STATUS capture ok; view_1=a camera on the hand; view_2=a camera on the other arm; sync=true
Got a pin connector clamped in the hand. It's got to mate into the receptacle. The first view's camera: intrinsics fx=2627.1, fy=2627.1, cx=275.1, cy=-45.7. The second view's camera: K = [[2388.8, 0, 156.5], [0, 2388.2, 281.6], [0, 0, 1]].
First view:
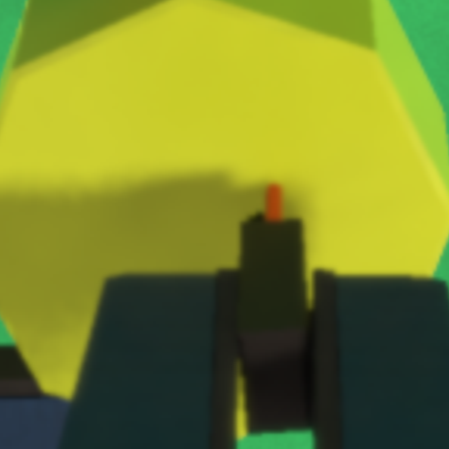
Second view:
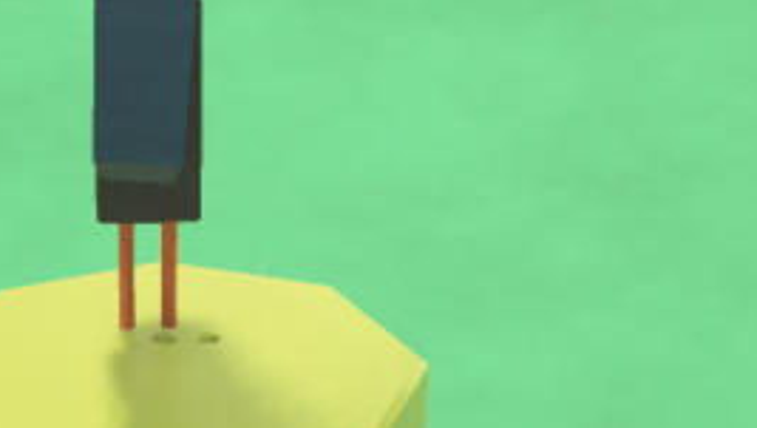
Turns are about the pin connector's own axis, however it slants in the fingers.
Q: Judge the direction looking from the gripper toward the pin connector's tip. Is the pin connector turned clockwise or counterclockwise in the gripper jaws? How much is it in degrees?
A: Counterclockwise, 5 deg
